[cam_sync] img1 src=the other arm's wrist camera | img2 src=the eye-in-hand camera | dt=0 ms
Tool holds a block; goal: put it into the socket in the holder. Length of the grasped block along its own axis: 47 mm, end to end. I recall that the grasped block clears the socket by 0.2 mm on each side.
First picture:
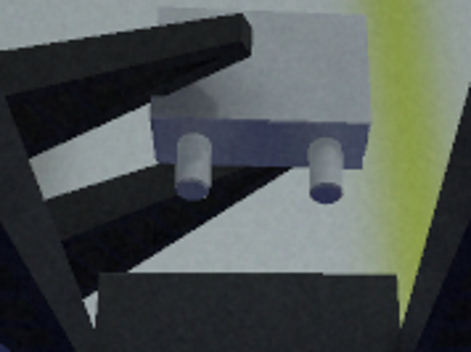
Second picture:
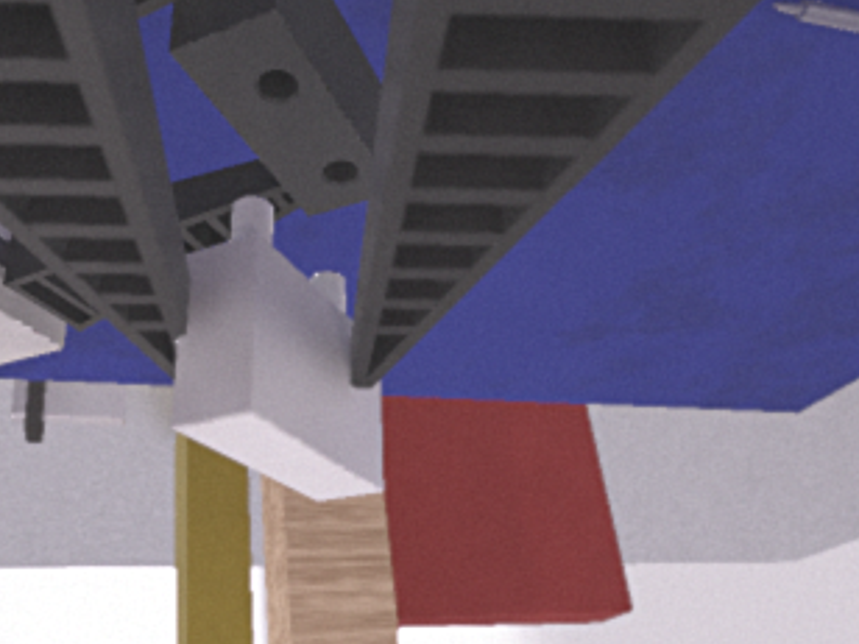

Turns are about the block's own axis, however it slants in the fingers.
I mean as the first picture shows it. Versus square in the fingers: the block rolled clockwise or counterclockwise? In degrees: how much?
clockwise, 29.9°
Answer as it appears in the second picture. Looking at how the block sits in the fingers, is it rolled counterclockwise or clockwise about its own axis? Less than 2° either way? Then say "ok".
counterclockwise
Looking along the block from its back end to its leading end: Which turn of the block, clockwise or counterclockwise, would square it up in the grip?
clockwise
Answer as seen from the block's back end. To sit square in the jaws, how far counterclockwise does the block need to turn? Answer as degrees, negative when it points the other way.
-29.9
